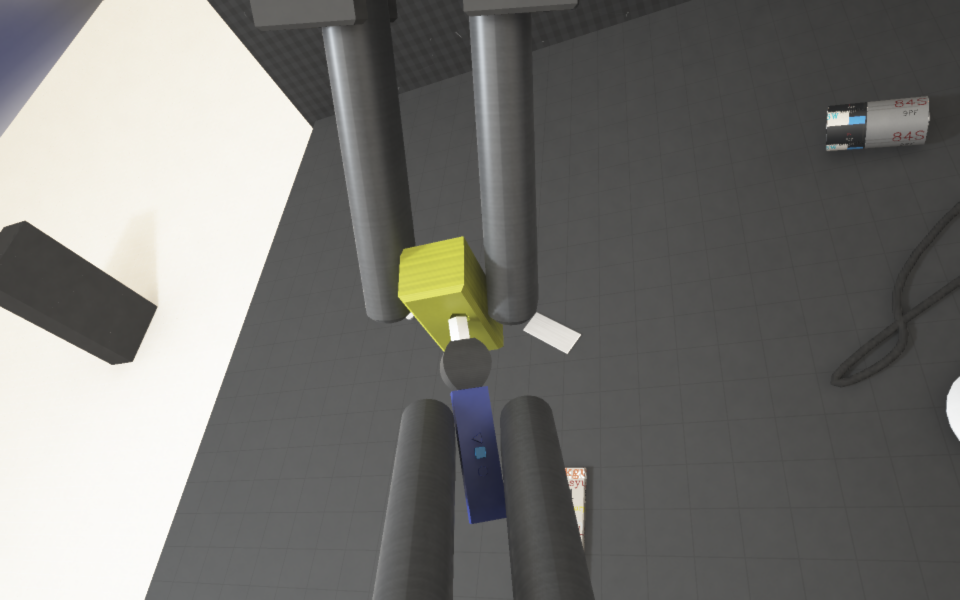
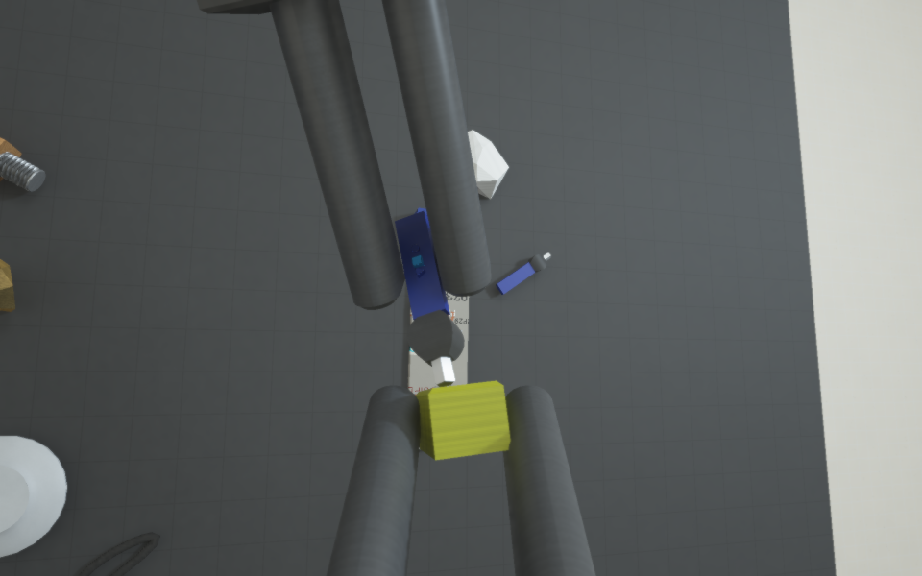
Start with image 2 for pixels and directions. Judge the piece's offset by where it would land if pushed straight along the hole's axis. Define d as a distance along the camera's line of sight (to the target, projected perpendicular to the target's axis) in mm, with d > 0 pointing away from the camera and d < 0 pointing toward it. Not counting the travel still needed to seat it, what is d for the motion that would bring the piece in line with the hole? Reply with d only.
1.5
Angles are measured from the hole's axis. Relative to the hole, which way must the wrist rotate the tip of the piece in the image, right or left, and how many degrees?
Left, 5 degrees
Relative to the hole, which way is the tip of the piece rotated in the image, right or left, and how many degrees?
Right, 5 degrees
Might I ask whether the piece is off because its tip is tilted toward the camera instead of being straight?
Yes
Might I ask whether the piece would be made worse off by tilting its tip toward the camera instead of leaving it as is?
Yes
